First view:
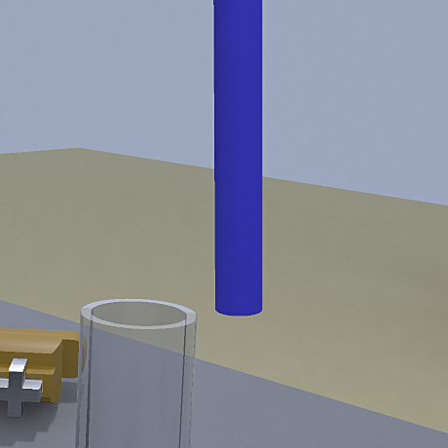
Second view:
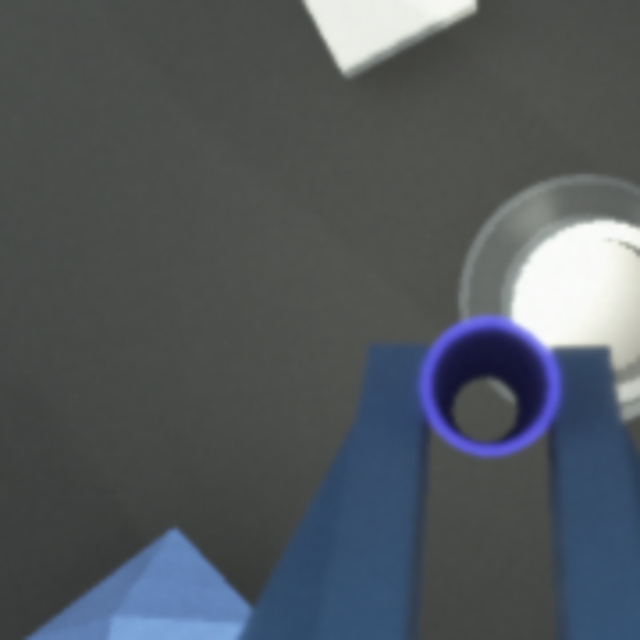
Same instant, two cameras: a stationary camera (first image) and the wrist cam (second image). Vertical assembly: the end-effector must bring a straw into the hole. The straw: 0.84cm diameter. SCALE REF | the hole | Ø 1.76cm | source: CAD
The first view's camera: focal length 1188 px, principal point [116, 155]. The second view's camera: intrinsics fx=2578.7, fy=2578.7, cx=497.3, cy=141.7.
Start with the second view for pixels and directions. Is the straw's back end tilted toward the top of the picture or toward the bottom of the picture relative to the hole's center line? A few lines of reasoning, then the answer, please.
Tip at [485, 410]
50 mm back along its center line: [486, 405]
If it were straight, that would be at [484, 444]
The difference has a component of 38.9 px toward the top of the picture
At about 10.21 px/mm, that's 38.9 / 10.21 = 3.8 mm
Its back end leans asin(3.8 / 50) = 4° that way, so its tip points toward the bottom of the picture
Final answer: Up

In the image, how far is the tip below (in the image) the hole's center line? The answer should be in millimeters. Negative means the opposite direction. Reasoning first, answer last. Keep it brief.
Tip at [485, 410], hole at [604, 312]
Gap along the axis ≈ 2.4 mm
Pushed straight in, it lands at [485, 409]
Its miss has a component of 96.3 px toward the bottom of the picture
Scale that way ≈ 8.45 px/mm
Offset = 96.3 / 8.45 = 11.4 mm
Final answer: 11.4

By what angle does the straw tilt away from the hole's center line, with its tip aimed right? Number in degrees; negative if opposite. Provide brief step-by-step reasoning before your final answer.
Tip at [485, 410]
50 mm back along its center line: [486, 405]
If it were straight, that would be at [484, 444]
The difference has a component of 2.0 px right
At about 10.18 px/mm, that's 2.0 / 10.18 = 0.2 mm
Its back end leans asin(0.2 / 50) = 0° that way
Final answer: 0

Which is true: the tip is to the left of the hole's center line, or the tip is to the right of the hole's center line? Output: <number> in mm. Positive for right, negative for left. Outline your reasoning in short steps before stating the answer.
Tip at [485, 410], hole at [604, 312]
Gap along the axis ≈ 2.4 mm
Pushed straight in, it lands at [485, 409]
Its miss has a component of 119.1 px left
Scale that way ≈ 8.43 px/mm
Offset = 119.1 / 8.43 = 14.1 mm
Final answer: -14.1
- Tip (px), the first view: [238, 309]
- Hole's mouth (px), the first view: [138, 313]
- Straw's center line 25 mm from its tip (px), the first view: [238, 172]
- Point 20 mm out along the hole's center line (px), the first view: [143, 205]
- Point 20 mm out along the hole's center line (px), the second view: [612, 317]
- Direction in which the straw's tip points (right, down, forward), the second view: [-0.01, 0.11, 0.99]
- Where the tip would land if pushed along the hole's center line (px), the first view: [237, 322]

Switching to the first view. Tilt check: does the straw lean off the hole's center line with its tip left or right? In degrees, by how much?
3 degrees right

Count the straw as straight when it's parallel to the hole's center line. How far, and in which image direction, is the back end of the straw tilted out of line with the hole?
3° to the left
